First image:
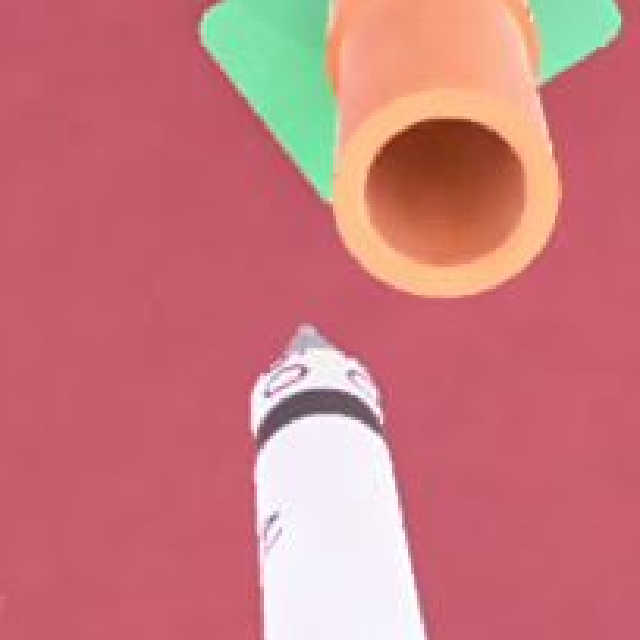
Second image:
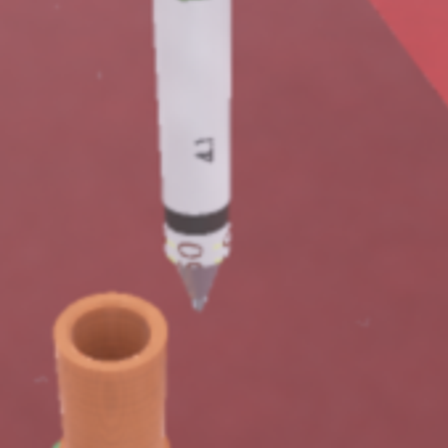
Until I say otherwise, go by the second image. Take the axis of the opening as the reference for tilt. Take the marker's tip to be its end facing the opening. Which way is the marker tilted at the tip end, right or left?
Right
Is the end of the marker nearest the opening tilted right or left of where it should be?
right
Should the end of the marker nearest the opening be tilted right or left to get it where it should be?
left
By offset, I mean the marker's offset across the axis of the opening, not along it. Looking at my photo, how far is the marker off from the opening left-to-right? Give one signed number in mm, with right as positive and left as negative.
+19.9 mm
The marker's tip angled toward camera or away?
toward
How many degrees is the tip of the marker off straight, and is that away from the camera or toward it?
4°, toward the camera
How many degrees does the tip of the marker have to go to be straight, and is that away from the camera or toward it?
4°, away from the camera
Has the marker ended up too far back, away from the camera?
No
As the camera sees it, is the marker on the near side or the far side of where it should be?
the near side
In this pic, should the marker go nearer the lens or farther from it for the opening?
Farther
